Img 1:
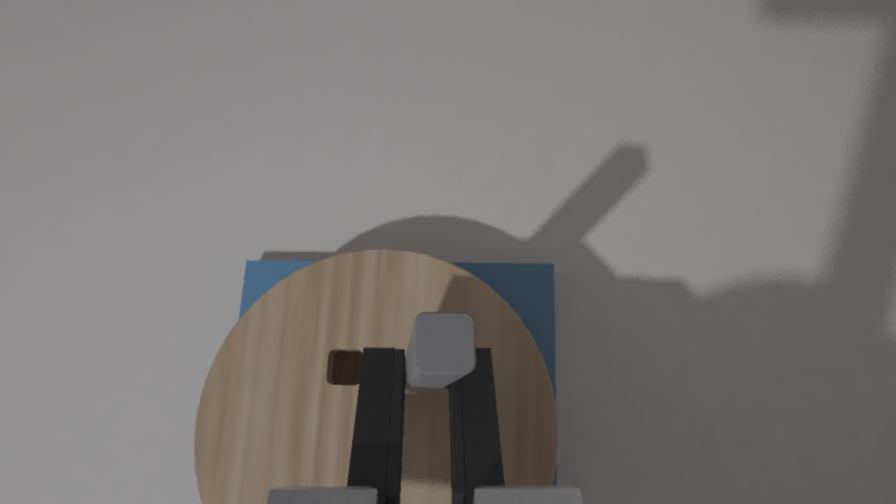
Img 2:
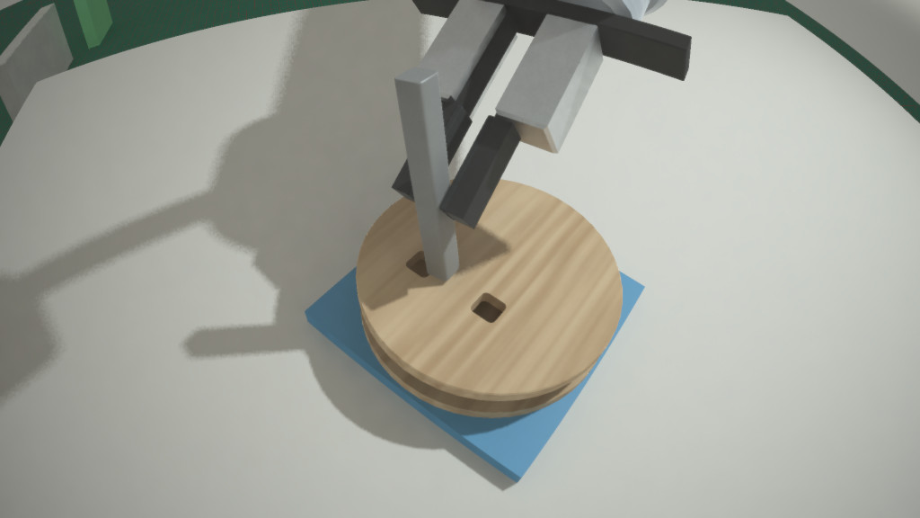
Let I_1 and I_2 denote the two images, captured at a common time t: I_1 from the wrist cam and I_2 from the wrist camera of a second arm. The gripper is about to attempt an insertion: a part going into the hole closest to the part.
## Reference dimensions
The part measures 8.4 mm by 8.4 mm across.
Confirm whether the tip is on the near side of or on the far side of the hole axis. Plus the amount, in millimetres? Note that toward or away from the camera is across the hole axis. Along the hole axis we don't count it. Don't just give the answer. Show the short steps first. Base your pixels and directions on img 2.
Tip at (443, 269), hole at (422, 263)
Gap along the axis ≈ 1.0 mm
Pushed straight in, it lands at (443, 271)
Its miss has a component of 6.7 px to the near side
Scale that way ≈ 2.42 px/mm
Offset = 6.7 / 2.42 = 2.8 mm
Answer: 2.8 mm to the near side
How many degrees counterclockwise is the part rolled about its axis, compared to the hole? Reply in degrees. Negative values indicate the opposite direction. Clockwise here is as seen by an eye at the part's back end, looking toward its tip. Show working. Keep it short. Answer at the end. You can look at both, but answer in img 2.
Across its tip, its midline runs from (433, 265) to (454, 274)
Matched to the hole, that would run from (433, 264) to (453, 274)
So it's rolled about 2° counterclockwise
Answer: 2
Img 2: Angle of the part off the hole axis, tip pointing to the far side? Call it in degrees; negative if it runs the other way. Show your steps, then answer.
If it were straight, the part would be seen about 38° from end-on
It's seen about 44° from end-on
Its back end leans 44 - 38 = 6° to the far side, so its tip points to the near side
Answer: -6
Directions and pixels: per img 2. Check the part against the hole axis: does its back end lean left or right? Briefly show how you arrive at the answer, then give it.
Tip at (443, 269)
50 mm back along its center line: (424, 135)
If it were straight, that would be at (454, 146)
The difference has a component of 31.0 px left
At about 3.96 px/mm, that's 31.0 / 3.96 = 7.8 mm
Its back end leans asin(7.8 / 50) = 9° that way, so its tip points right
Answer: Left
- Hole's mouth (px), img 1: (449, 370)
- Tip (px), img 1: (420, 376)
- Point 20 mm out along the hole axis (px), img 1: (441, 363)
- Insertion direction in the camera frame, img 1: [0.09, 0.27, 0.96]
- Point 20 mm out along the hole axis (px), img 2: (424, 222)
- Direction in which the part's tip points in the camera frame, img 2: [0.08, 0.70, 0.71]
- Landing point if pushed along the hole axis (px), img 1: (420, 376)
